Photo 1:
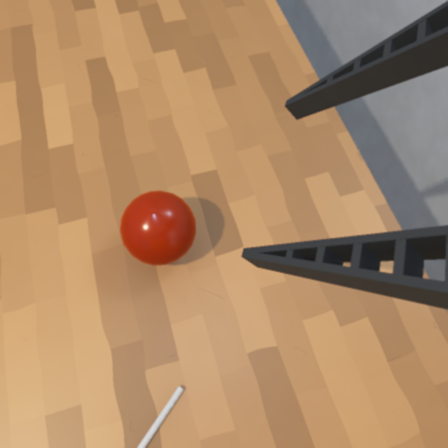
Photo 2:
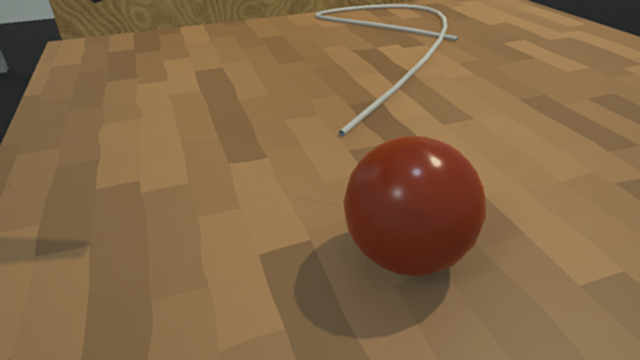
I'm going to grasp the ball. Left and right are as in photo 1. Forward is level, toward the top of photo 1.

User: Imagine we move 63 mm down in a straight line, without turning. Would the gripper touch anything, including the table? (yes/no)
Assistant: no
